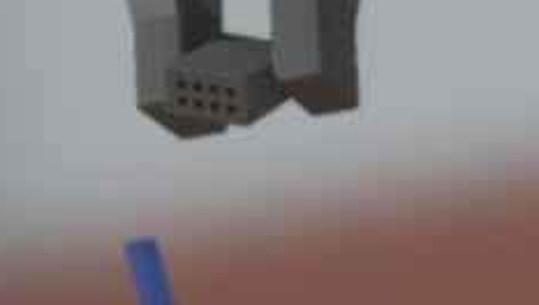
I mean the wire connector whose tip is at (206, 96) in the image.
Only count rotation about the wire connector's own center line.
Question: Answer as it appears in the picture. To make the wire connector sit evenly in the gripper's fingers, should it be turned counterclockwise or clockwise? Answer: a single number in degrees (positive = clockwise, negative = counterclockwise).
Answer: -19
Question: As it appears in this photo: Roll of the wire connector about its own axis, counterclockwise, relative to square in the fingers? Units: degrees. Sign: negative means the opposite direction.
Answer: -19
